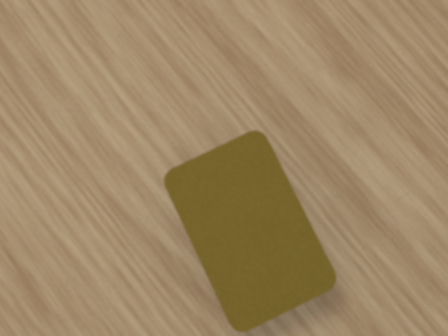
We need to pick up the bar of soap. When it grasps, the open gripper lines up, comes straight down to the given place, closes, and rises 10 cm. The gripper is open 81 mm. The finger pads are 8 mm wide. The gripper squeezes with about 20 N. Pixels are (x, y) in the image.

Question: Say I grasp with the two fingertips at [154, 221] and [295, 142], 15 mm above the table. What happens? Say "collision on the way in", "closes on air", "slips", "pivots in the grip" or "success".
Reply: success
